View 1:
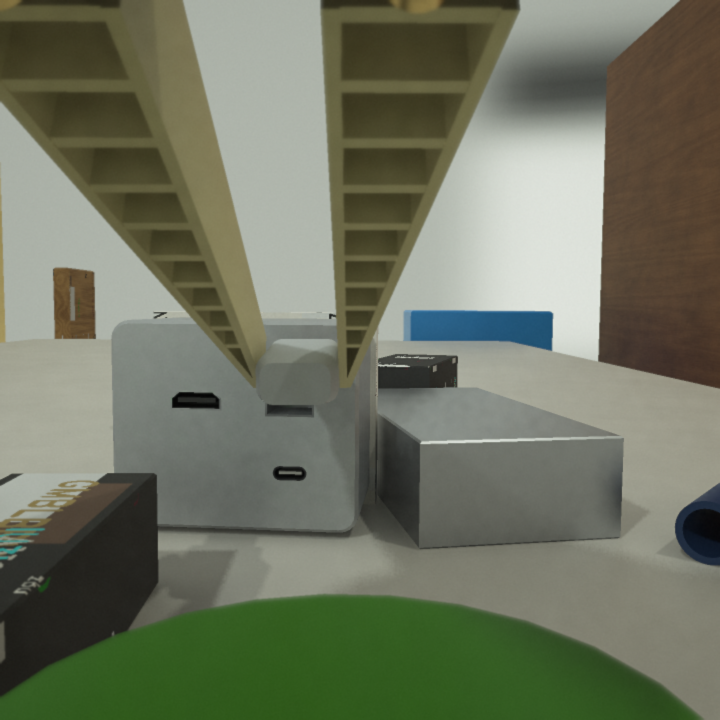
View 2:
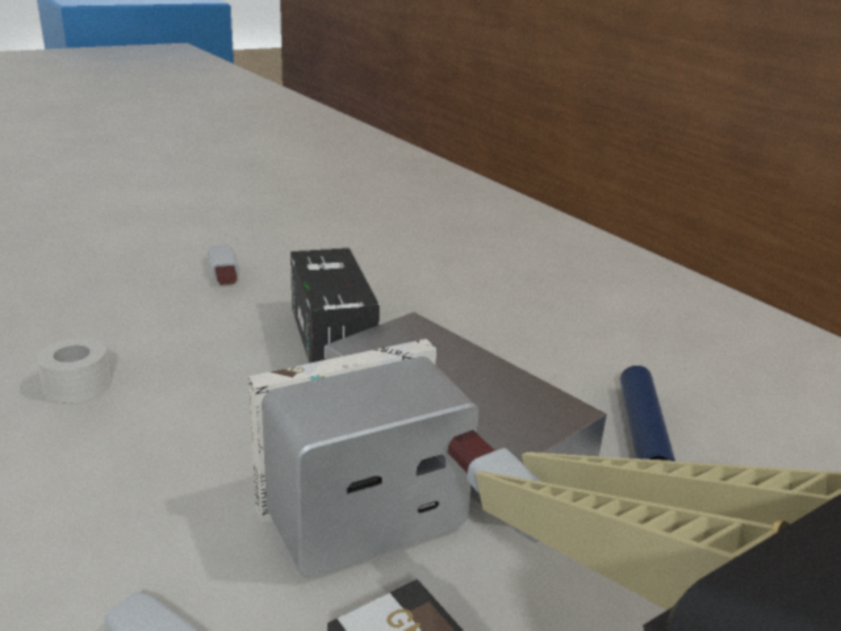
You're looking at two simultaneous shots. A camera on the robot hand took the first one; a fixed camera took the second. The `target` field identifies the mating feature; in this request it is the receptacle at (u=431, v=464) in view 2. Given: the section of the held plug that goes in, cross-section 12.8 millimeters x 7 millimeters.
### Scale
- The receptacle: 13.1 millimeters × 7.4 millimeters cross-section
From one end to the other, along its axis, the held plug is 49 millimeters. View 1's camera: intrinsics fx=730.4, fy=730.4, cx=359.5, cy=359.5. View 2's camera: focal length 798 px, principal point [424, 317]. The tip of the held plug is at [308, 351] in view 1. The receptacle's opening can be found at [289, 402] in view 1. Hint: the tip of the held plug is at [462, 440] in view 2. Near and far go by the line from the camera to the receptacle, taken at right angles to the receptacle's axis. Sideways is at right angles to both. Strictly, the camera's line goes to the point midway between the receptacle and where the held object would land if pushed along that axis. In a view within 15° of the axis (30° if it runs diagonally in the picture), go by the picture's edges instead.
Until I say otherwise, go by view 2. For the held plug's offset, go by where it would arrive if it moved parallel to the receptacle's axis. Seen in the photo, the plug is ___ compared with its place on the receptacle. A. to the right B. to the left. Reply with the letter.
A
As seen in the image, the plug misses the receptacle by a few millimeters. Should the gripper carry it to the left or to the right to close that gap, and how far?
To the left, 14.6 mm
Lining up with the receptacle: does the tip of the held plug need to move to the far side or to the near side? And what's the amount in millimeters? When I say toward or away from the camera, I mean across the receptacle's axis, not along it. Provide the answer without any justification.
far side, 8.3 mm
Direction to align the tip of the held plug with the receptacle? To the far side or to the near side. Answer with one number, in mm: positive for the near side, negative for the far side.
-8.3
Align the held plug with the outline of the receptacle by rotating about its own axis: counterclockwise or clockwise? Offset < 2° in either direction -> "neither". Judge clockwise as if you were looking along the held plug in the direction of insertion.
neither
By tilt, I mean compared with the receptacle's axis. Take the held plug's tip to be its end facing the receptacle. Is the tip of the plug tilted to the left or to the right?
The tip is tilted to the left.
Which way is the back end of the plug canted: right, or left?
It's canted right.
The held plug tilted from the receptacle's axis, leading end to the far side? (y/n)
no
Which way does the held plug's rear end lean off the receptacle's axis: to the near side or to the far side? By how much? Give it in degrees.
far side, 7°
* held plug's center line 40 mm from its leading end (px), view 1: [298, 376]
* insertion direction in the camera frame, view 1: [0.10, -0.07, 0.99]
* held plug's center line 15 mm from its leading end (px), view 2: [486, 464]
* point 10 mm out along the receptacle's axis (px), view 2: [444, 479]
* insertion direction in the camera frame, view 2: [-0.47, -0.43, 0.77]
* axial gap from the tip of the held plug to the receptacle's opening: 8.8 mm
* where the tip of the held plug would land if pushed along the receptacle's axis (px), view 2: [450, 427]
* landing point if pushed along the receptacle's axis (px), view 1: [313, 349]
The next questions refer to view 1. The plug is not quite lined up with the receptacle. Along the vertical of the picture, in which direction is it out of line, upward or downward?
Upward
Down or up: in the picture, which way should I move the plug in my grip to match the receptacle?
down
